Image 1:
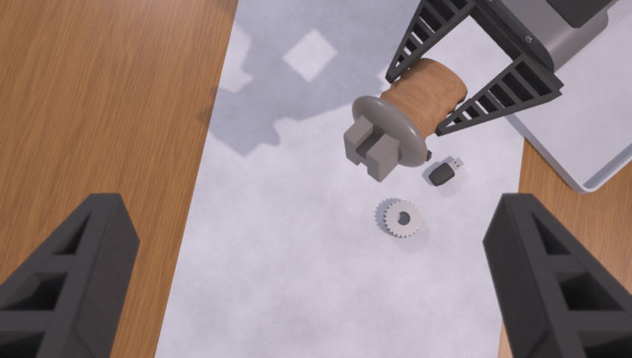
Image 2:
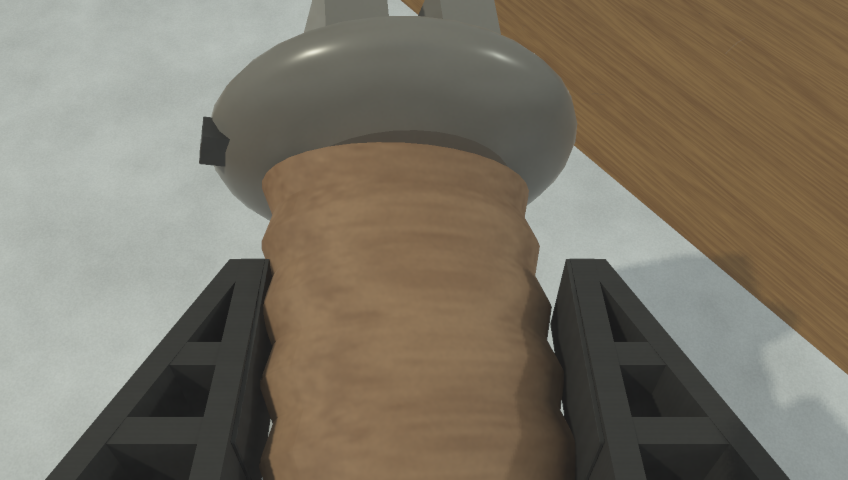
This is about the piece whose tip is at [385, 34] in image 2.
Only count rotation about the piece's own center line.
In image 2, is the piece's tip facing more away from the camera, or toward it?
Away
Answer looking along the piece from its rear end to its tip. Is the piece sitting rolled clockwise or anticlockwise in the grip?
Clockwise
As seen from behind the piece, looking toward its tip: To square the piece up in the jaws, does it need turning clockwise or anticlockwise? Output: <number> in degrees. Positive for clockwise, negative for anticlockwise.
-18.6
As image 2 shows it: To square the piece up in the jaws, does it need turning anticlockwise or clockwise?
Anticlockwise
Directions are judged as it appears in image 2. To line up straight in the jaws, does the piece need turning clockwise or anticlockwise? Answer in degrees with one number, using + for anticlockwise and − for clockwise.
18.6
